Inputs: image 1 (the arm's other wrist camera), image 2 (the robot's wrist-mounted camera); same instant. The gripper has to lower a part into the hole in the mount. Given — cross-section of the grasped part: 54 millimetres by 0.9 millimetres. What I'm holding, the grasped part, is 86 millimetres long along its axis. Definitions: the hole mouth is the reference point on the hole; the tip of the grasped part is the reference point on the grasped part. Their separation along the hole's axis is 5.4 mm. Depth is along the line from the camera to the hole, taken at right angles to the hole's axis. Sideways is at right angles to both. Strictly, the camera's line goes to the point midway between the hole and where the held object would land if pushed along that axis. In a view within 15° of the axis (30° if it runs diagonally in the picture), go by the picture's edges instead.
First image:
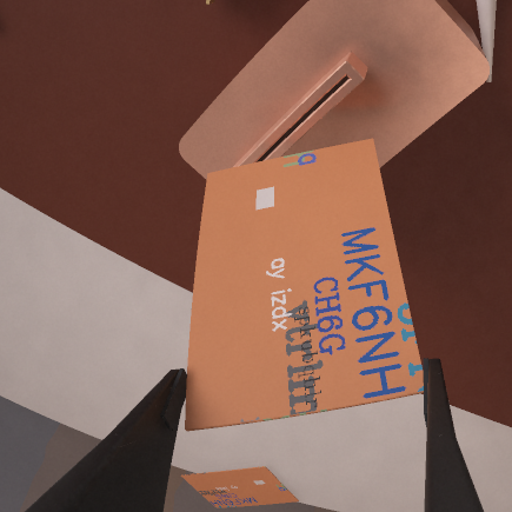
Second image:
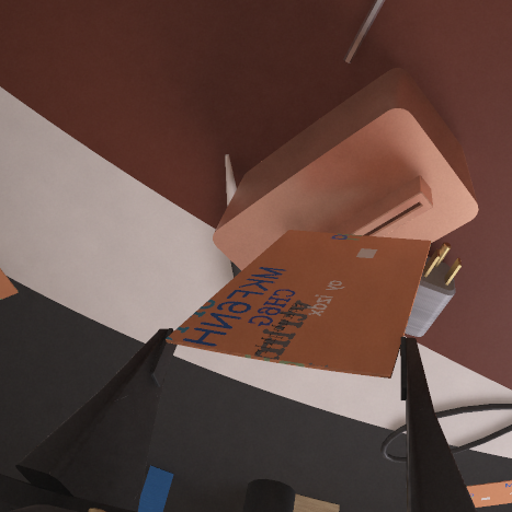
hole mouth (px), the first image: (287,134)
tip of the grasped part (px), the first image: (288,156)
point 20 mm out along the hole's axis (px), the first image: (272,160)
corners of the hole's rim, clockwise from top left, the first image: (235,182), (343,77), (347,81), (238,185)
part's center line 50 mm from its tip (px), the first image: (292,282)
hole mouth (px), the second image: (361,239)
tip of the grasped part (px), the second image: (358,236)
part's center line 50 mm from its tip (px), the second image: (317,292)
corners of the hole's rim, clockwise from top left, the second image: (308,268), (416,204), (419,206), (310,270)
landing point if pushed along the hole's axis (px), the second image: (358,227)
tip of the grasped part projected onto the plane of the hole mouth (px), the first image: (292,149)

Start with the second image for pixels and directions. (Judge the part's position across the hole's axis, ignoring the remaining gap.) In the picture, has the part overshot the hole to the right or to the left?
It has overshot to the left.

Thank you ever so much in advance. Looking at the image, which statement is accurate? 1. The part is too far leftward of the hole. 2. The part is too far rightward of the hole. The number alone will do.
1

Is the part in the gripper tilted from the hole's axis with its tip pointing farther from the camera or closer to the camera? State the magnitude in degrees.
farther, 15°

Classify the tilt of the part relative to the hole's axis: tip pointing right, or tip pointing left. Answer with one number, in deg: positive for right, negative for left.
11

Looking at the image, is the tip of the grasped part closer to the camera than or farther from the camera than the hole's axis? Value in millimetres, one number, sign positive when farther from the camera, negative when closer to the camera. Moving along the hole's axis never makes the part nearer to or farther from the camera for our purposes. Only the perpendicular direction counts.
-5.2

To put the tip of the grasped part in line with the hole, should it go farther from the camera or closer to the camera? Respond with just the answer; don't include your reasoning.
farther

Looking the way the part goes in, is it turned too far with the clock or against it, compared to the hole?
With it
